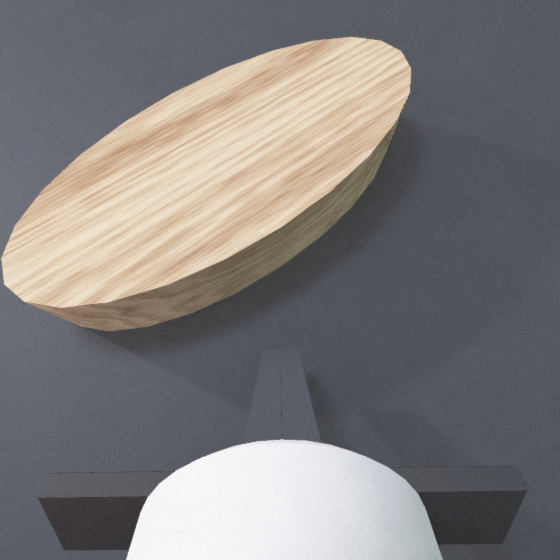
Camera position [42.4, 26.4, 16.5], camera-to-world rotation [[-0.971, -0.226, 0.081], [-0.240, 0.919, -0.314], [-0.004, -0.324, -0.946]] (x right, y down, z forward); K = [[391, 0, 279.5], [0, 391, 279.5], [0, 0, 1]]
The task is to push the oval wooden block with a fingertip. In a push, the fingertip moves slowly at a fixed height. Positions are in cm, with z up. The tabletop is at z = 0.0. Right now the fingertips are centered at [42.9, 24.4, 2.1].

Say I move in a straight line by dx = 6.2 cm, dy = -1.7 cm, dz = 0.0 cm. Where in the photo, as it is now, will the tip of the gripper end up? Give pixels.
[137, 272]

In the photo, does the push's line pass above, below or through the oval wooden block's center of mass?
Below it

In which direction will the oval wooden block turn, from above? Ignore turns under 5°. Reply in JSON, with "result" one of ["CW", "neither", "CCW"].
{"result": "CW"}
